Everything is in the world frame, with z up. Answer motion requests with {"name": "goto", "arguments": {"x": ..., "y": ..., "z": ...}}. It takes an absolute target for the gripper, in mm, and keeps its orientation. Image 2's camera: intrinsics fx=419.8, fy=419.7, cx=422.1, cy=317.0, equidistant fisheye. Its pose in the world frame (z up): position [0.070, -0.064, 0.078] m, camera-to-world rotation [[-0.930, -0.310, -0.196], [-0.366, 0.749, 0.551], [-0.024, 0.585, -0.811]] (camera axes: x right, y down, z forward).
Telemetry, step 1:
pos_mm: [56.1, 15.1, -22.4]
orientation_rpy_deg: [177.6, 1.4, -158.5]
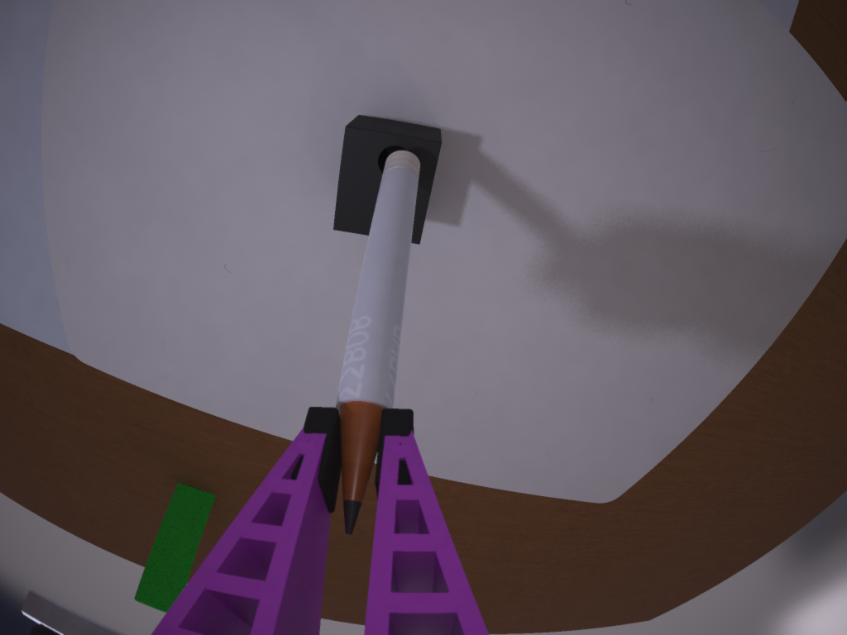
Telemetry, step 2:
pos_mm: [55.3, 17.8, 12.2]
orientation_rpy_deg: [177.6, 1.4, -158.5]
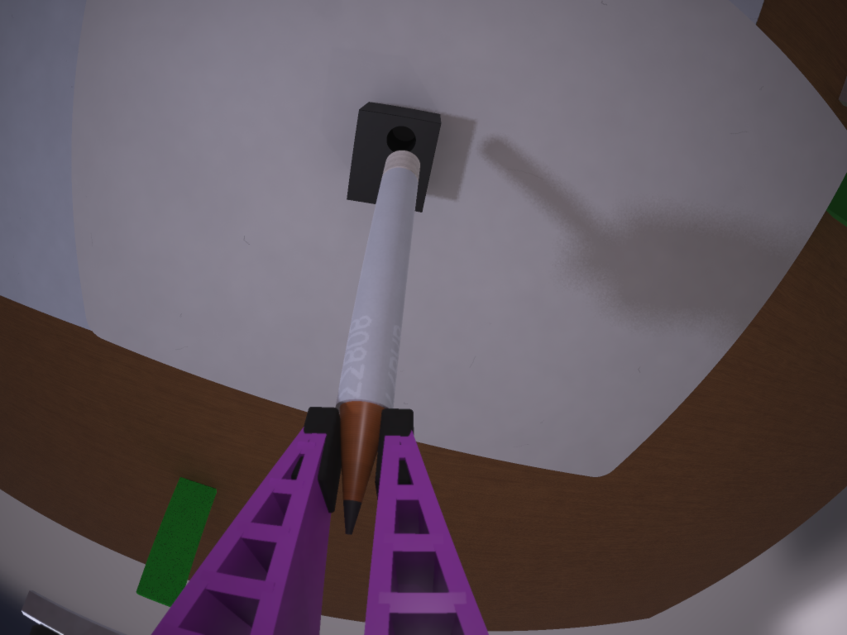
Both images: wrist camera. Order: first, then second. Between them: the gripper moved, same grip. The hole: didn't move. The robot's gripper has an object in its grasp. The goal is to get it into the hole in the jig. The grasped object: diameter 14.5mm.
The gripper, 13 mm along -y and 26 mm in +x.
{"name": "goto", "arguments": {"x": 81.3, "y": 4.8, "z": 12.2}}
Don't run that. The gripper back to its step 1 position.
{"name": "goto", "arguments": {"x": 56.1, "y": 15.1, "z": -22.4}}
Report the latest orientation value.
[177.6, 1.4, -158.5]
